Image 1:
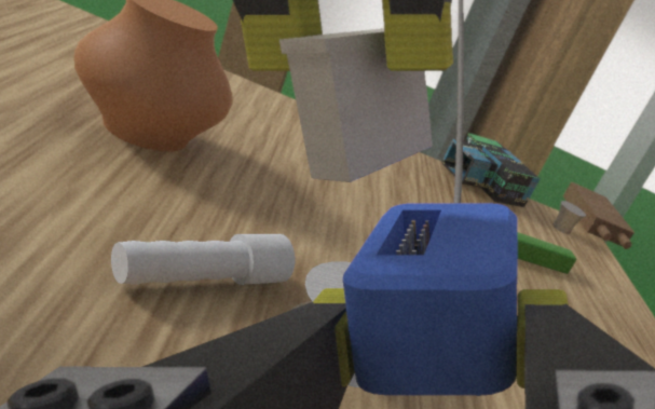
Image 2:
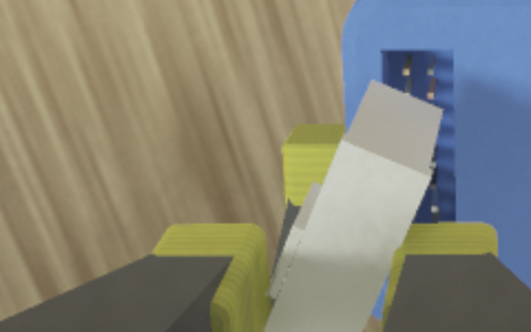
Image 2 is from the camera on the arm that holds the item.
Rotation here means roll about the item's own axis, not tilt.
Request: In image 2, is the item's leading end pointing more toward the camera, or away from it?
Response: away
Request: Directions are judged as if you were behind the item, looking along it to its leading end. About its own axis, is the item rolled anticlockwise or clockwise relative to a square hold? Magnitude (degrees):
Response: 23.7° clockwise
